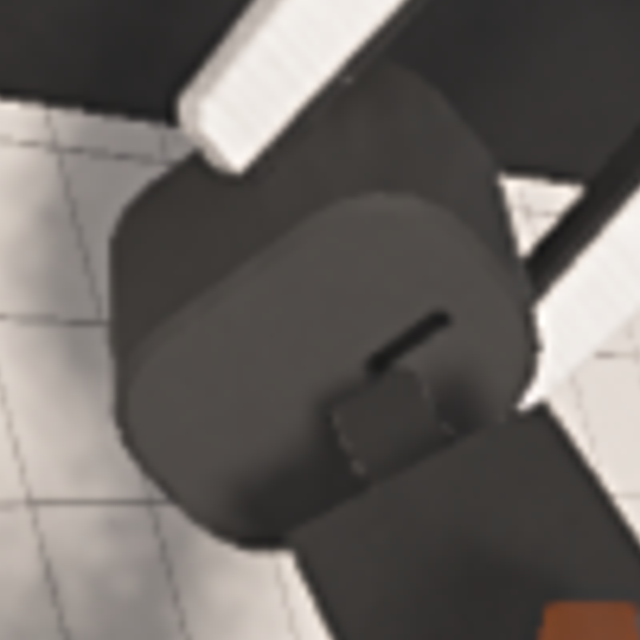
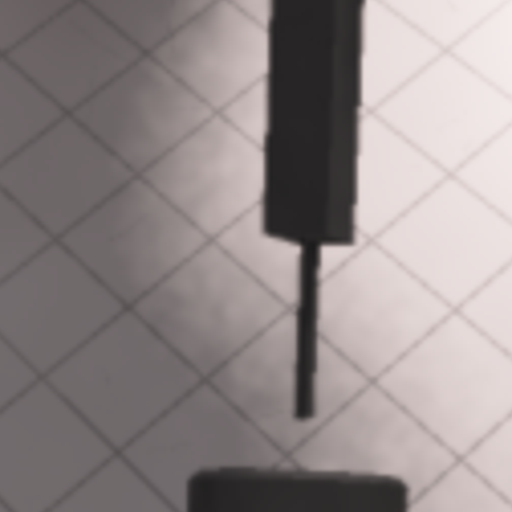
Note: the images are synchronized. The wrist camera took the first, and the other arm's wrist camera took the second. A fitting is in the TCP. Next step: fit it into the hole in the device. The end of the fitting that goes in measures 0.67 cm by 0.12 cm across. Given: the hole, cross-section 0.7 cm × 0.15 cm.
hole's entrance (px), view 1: [407, 344]
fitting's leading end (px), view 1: [372, 394]
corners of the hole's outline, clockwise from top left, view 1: [362, 364], [440, 309], [452, 323], [375, 378]
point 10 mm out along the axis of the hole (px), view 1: [420, 415]
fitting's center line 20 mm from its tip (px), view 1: [441, 518]
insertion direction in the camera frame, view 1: [-0.16, -0.57, 0.81]
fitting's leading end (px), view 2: [304, 419]
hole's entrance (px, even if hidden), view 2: [289, 475]
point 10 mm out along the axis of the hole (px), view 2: [293, 374]
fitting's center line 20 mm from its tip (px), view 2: [311, 217]
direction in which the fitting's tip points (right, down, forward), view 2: [-0.03, 1.00, 0.09]
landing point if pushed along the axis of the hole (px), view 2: [301, 478]
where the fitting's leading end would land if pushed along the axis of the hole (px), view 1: [365, 352]
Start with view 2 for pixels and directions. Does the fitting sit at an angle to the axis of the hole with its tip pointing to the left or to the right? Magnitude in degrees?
0°
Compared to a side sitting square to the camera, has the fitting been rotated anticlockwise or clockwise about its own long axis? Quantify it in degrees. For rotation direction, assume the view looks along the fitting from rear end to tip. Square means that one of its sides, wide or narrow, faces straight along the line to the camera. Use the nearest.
Unclear from this view: somewhere between 27° clockwise and 2° anticlockwise. A closer look or another angle would help.
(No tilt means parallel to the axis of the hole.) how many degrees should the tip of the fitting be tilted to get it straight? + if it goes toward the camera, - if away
+10°
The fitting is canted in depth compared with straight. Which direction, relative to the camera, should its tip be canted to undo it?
Toward the camera
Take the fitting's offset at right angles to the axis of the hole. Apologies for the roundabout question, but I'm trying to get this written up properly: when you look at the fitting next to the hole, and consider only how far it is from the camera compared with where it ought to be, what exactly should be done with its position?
Move it closer to the camera
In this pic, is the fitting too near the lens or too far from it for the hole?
Too far
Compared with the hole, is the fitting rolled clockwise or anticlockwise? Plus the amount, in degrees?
13° clockwise
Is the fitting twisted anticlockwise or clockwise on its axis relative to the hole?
clockwise
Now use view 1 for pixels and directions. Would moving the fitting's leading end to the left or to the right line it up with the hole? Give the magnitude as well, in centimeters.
0.30 cm right
